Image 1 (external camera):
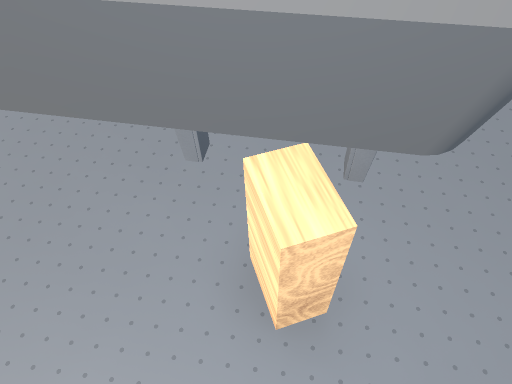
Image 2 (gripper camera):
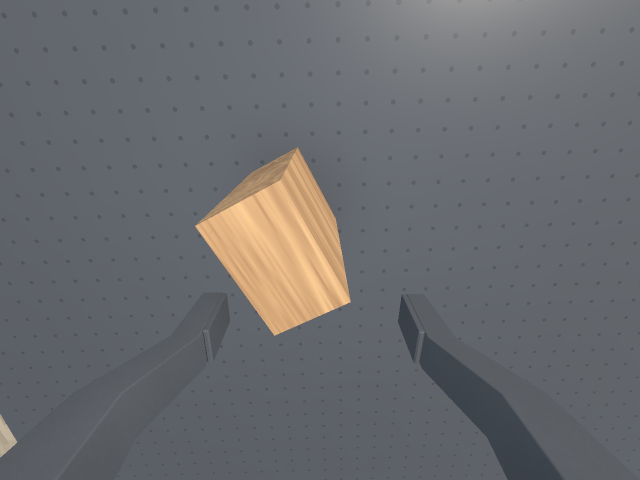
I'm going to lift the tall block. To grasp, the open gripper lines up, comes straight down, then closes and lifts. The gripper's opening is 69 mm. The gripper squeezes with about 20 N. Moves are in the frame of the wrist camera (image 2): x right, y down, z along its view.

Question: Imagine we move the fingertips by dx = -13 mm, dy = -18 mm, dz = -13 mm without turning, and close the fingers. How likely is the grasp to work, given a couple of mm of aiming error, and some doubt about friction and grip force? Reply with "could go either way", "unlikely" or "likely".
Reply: likely
